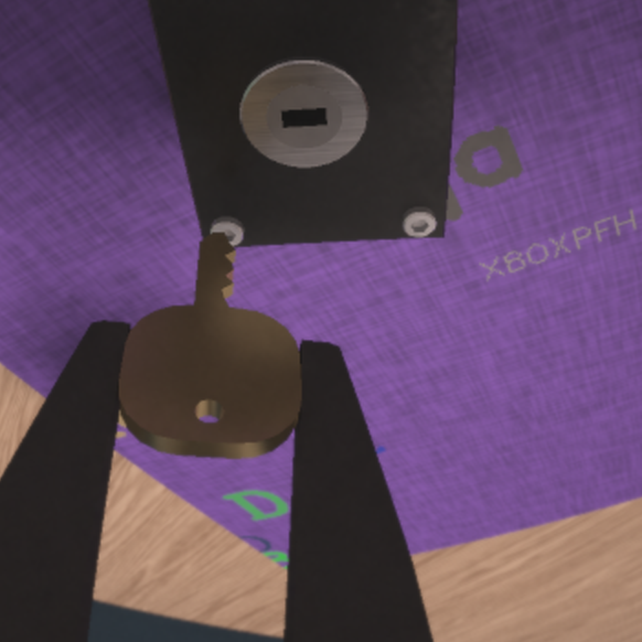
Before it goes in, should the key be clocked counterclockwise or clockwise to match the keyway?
counterclockwise

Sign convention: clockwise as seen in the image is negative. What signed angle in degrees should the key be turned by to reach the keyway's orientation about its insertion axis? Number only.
12.3

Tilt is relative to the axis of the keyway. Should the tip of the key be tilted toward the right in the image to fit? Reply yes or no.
yes

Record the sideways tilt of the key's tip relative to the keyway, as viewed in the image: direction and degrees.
Left, 2.6°

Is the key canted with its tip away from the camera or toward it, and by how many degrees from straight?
Tip away from the camera, 4.7°

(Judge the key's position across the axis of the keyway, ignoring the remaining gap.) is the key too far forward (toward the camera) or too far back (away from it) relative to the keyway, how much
too far back, 22.6 mm

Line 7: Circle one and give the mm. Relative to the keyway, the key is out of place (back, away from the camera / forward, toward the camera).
Back, away from the camera, 22.6 mm

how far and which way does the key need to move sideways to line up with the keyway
13.4 mm right

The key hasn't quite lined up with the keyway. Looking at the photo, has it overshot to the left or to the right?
It has overshot to the left.

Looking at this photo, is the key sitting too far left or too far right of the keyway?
It's sitting too far left.
